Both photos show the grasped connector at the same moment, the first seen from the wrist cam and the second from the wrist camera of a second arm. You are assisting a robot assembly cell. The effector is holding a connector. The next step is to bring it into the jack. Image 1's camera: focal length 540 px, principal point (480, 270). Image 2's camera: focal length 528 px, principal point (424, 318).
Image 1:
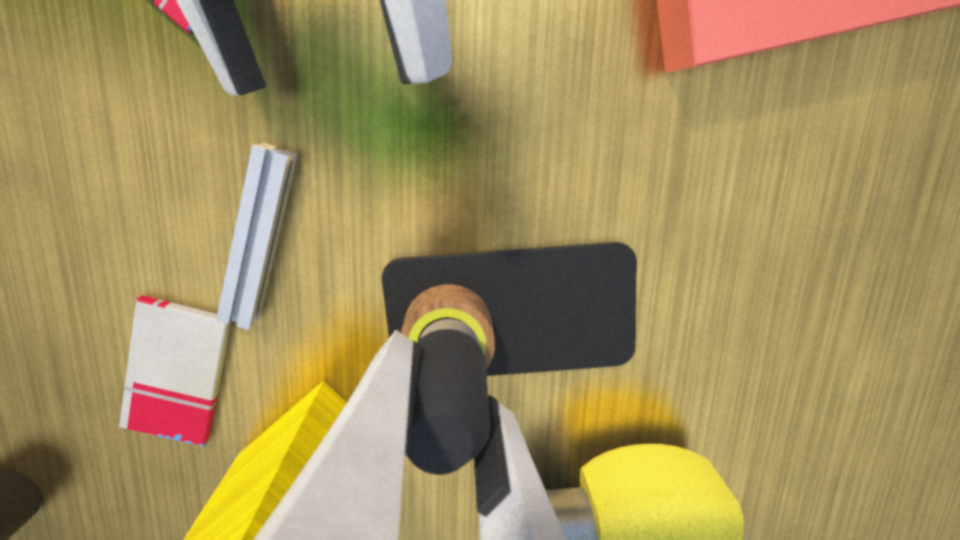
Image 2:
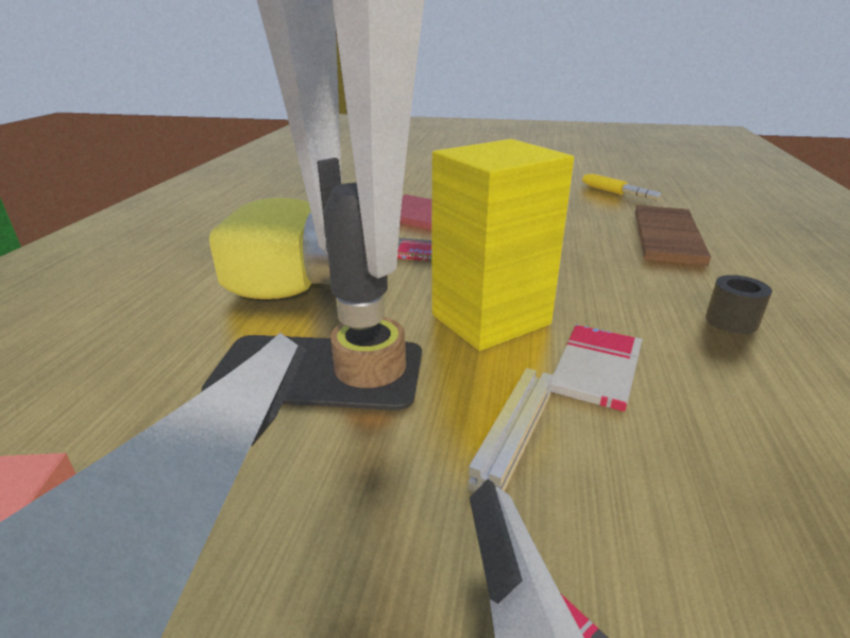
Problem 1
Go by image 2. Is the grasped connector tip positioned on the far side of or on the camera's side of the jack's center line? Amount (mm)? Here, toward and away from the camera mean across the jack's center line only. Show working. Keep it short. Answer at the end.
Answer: Image 2: tip at (361, 320), jack at (367, 334)
Image 1: tip at (449, 344), jack at (447, 345)
Let g be the gap along the axis, d the offset away from image 2's camera, and s the offset to the right in image 2
s ≈ -2.0 mm
In image 2 it looks 5.2 mm out along the axis: 0.85 g + 0.53 d = 5.2
In image 1 it looks -0.2 mm out along the axis: 0.41 g + 0.85 d + 0.32 s = -0.2
Solving: g = 8.3 mm, d = -3.5 mm
Answer: 3.5 mm to the camera's side
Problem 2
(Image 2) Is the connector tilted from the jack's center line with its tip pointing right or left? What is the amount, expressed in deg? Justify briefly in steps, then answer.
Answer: Tip at (361, 320)
50 mm back along its center line: (353, 190)
If it were straight, that would be at (351, 188)
The difference has a component of 1.6 px right
At about 3.1 px/mm, that's 1.6 / 3.1 = 0.5 mm
Its tail end leans asin(0.5 / 50) = 1° that way, so its tip points left
Answer: 1° left
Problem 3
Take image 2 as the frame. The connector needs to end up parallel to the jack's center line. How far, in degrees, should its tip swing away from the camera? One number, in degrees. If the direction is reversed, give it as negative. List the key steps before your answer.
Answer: If it were straight, the connector would be seen about 60° from end-on
It's seen about 58° from end-on
Its tail end leans 60 - 58 = 2° towards the camera, so its tip points away from the camera
Answer: -2
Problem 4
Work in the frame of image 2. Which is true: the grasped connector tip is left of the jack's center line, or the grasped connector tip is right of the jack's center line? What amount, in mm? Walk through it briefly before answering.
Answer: Tip at (361, 320), jack at (367, 334)
Gap along the axis ≈ 8.3 mm
Pushed straight in, it lands at (363, 339)
Its miss has a component of 5.2 px left
Scale that way ≈ 2.61 px/mm
Offset = 5.2 / 2.61 = 2.0 mm
Answer: 2.0 mm left
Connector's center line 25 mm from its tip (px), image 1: (445, 385)
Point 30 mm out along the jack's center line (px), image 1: (444, 395)
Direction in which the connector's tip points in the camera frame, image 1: [-0.01, -0.25, 0.97]
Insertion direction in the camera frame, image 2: [0.00, 0.86, 0.51]
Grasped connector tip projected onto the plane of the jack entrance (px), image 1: (450, 333)
